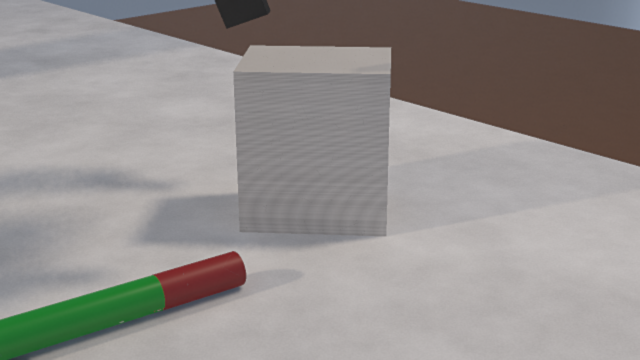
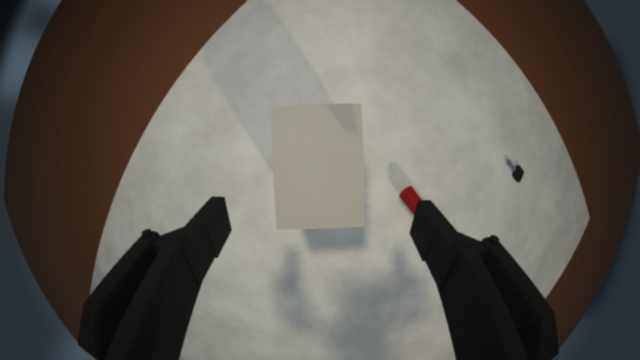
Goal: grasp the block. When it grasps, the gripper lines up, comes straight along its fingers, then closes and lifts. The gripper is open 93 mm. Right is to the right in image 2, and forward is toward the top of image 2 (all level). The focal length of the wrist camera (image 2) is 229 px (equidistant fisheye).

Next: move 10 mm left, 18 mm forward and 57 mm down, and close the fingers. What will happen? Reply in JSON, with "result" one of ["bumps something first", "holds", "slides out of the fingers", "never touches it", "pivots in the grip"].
{"result": "holds"}

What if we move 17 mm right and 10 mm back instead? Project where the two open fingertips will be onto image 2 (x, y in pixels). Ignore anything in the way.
(262, 234) and (440, 234)

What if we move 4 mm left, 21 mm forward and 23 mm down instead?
(235, 170) and (393, 173)
